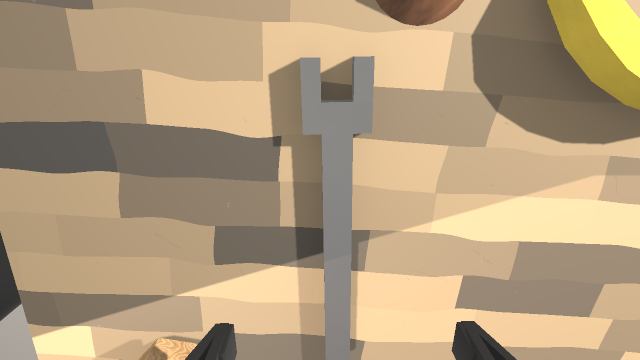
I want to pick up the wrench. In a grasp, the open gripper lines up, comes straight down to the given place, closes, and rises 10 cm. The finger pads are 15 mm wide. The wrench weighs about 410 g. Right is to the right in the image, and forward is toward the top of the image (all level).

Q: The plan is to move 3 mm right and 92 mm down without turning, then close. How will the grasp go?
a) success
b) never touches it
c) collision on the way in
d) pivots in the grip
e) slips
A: b

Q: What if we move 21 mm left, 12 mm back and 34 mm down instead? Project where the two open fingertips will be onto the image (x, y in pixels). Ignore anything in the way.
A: (211, 303) and (381, 301)

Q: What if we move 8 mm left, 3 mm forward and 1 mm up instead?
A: (213, 334) and (435, 332)

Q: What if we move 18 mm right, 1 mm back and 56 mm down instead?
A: (291, 258) and (446, 257)

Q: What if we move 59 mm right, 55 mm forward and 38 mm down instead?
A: (379, 171) and (570, 170)

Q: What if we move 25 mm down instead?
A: (248, 295) and (433, 293)

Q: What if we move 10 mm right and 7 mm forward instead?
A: (259, 322) and (481, 320)
